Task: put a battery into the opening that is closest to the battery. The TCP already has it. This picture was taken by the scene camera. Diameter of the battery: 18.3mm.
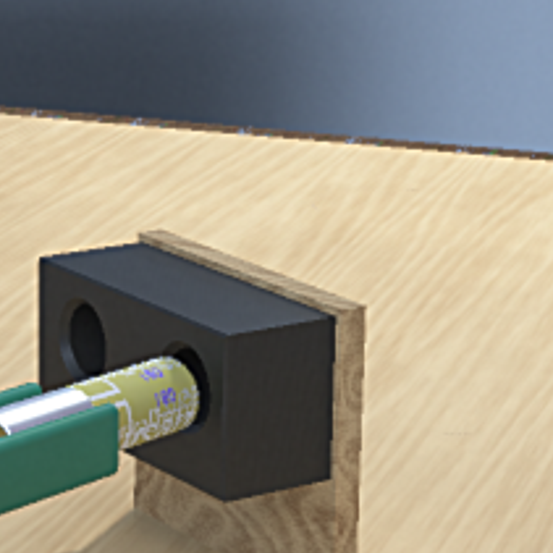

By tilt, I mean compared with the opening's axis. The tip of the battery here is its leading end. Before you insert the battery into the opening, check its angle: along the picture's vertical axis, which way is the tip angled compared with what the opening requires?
Up
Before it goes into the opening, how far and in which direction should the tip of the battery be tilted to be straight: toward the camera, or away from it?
16° toward the camera
